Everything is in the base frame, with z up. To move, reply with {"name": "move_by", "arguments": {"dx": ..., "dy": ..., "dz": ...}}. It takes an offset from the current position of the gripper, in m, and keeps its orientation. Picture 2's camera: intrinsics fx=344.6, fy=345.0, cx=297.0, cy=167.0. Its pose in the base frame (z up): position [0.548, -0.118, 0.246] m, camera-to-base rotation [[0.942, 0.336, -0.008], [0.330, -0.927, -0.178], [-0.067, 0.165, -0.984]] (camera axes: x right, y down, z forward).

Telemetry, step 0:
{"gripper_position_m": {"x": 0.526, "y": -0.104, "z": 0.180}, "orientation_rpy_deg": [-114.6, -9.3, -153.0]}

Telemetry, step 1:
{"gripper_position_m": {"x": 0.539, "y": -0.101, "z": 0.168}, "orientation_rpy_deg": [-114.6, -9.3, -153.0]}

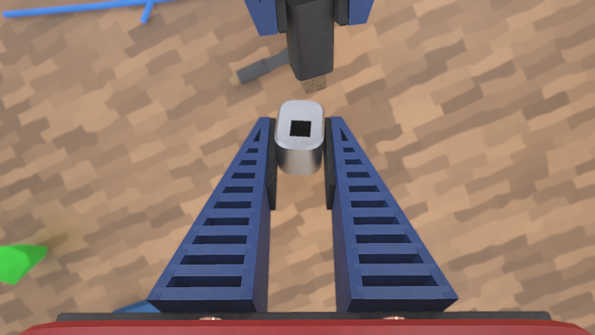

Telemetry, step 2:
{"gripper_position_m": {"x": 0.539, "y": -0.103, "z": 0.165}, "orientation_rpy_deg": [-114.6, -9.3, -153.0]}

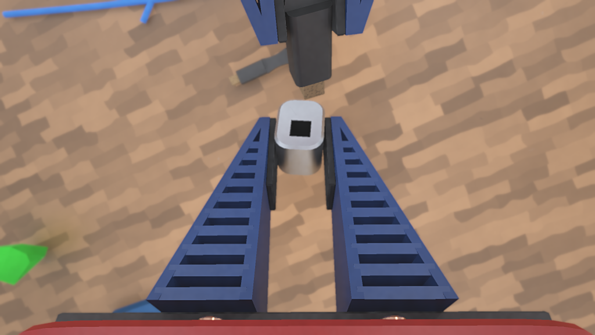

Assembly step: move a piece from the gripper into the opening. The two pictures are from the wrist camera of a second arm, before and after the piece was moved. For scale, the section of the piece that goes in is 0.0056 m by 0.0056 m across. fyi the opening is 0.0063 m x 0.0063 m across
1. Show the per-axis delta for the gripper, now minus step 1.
{"x": 0.000, "y": -0.002, "z": -0.003}
